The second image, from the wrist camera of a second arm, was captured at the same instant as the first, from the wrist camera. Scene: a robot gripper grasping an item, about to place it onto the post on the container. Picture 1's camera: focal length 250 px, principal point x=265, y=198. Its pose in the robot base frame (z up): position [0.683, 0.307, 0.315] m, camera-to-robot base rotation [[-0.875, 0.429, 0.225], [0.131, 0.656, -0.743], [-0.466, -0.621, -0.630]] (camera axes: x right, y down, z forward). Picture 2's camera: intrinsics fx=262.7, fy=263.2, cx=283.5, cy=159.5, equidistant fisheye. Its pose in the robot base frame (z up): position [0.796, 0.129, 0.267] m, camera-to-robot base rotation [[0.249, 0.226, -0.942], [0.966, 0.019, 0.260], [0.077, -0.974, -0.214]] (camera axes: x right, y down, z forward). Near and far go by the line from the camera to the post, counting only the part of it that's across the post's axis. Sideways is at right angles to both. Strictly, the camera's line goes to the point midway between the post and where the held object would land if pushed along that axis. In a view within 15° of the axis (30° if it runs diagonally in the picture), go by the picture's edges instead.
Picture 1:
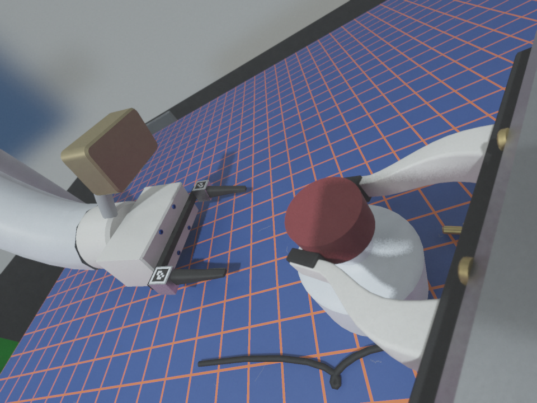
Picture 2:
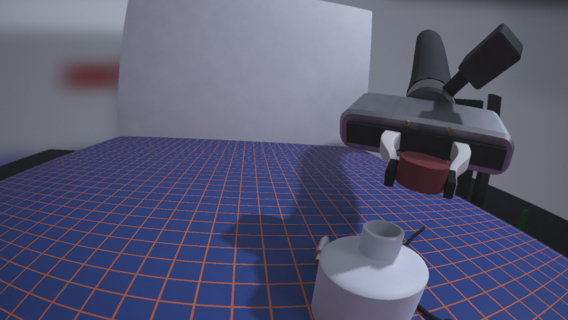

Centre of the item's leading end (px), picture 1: x=335, y=229
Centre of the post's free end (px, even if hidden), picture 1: x=341, y=230
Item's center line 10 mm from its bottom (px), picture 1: x=325, y=216
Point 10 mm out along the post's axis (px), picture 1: x=336, y=219
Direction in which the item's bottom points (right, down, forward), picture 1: [0.57, 0.58, 0.59]
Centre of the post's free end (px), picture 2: x=384, y=228
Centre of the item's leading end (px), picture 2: x=419, y=183
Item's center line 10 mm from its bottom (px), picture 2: x=423, y=167
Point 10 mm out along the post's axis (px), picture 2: x=387, y=213
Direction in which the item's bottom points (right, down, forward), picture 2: [-0.09, 0.94, 0.33]
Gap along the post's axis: 28 mm
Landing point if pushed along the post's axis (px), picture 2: x=409, y=226
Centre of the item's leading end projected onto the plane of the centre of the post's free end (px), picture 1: x=352, y=261
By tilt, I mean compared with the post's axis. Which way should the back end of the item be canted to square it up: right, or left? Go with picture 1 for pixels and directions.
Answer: It should be canted right.
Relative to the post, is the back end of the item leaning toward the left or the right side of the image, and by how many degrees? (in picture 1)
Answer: Toward the left side, 6.6 degrees
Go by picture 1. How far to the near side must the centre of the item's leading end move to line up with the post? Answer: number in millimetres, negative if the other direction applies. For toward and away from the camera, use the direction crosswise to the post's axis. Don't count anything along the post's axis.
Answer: -19
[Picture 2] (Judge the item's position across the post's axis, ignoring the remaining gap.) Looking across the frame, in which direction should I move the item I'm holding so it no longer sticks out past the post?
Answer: To the left.
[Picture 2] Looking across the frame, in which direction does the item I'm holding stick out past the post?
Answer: To the right.
